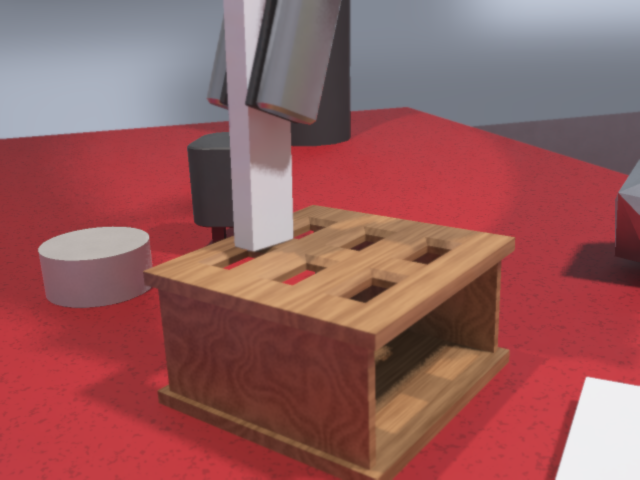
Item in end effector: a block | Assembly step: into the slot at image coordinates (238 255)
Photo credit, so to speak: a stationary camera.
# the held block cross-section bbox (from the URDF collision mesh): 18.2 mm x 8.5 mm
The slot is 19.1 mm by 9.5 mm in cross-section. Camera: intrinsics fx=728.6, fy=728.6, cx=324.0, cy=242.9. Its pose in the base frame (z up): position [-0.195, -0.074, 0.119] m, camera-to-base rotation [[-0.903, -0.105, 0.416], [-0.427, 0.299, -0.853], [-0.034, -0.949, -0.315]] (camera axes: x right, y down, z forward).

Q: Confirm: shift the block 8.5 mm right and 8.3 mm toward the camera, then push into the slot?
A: No. That move goes the wrong way. Roll the block 5 degrees counterclockwise, as seen from its upper end. Shift the block 8.5 mm left and 8.3 mm toward the camera. Then push it straight in.
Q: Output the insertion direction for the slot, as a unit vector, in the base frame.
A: [0.00, 0.00, -1.00]
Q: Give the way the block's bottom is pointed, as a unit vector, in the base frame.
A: [0.01, 0.04, -1.00]
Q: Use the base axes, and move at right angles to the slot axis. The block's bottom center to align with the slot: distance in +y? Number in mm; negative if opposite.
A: 11.6
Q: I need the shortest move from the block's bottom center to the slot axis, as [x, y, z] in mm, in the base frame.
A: [2.8, 11.6, 0.0]
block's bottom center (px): (264, 243)
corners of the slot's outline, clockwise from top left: (206, 261), (247, 244), (269, 249), (228, 266)
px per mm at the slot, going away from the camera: 1.0
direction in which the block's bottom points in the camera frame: [0.01, 0.96, 0.28]
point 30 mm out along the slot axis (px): (231, 160)
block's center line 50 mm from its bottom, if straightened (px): (254, 87)
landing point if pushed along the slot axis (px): (264, 244)
